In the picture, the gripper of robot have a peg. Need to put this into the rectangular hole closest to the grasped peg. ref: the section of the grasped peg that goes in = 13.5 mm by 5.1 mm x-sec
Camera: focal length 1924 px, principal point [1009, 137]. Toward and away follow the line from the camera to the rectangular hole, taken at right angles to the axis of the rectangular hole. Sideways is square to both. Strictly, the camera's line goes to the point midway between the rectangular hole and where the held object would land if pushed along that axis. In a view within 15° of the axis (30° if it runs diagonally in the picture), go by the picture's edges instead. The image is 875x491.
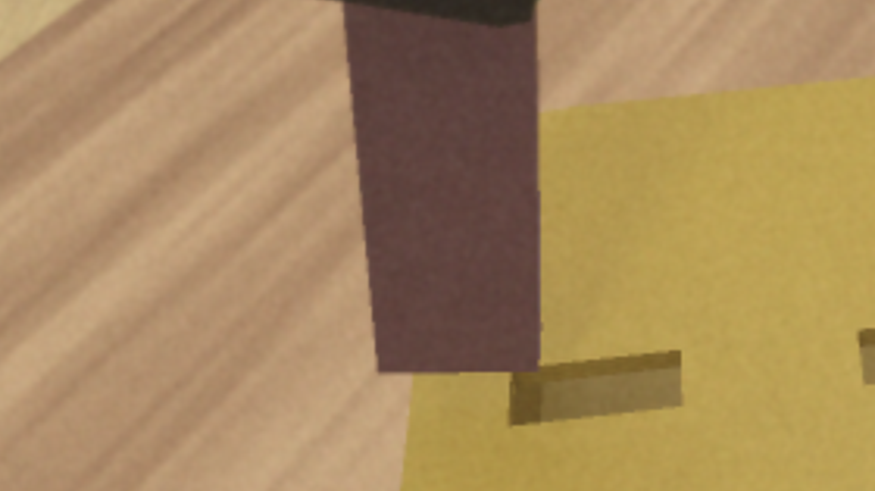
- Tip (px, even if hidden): [461, 357]
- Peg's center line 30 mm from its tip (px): [447, 98]
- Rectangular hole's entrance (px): [595, 387]
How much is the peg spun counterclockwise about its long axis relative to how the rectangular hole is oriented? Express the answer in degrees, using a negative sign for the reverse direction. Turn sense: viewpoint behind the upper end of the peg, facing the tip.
-1
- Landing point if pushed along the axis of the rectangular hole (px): [472, 396]
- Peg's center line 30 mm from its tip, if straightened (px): [387, 93]
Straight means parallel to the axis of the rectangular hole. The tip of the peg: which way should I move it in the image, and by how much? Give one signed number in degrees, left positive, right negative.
-8°
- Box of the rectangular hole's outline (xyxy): [507, 349, 682, 426]
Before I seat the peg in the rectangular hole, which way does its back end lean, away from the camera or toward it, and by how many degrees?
Toward the camera, by 3 degrees.
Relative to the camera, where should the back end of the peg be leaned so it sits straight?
Away from the camera
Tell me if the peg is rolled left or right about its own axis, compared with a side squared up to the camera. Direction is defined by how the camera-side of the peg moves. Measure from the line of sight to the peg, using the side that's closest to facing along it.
Left
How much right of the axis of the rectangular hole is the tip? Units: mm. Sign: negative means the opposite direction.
-11
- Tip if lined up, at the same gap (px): [587, 348]
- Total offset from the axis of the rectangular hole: 11 mm
